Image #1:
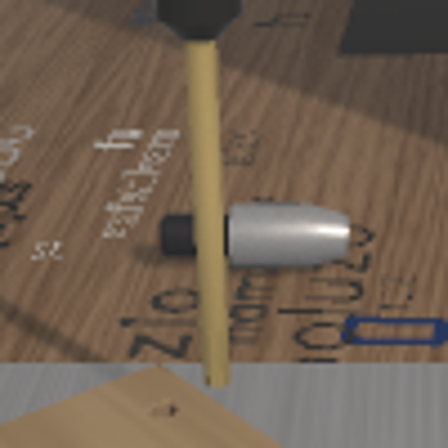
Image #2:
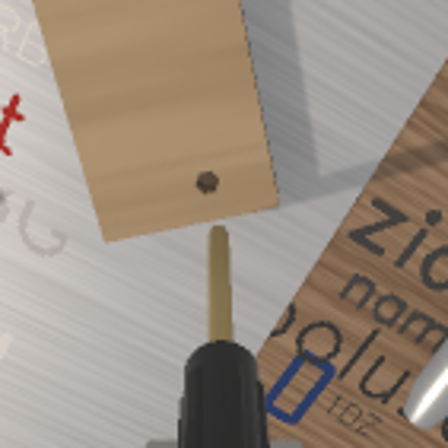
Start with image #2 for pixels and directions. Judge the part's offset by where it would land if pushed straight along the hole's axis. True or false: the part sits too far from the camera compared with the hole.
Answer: True
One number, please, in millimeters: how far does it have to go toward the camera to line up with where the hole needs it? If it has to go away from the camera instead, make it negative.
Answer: +10.0 mm
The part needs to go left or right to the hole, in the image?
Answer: Left
